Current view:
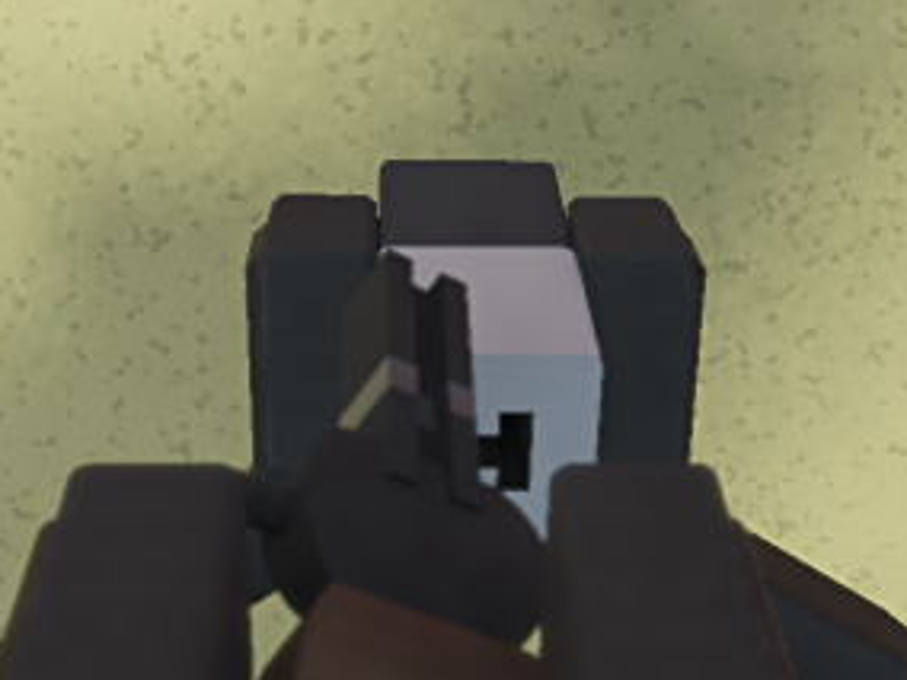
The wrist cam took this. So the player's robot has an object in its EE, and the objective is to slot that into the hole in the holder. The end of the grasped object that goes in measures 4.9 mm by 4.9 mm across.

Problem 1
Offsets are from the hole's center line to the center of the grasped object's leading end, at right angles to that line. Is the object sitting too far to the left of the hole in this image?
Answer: Yes

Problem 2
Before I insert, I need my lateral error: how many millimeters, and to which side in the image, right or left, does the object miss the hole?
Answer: 4.0 mm, left

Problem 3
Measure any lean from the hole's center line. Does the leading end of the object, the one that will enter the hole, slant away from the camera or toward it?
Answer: toward

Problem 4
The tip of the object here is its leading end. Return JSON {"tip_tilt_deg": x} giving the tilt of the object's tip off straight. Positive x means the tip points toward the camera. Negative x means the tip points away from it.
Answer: {"tip_tilt_deg": 13.5}

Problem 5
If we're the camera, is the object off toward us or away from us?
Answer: toward us

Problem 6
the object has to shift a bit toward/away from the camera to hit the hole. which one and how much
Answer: away, 10.7 mm

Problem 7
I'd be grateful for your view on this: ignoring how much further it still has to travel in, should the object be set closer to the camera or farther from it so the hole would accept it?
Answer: farther

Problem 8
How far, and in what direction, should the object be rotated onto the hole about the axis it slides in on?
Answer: 29.8 degrees counterclockwise

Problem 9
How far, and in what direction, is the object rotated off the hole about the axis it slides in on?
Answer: 29.8 degrees clockwise
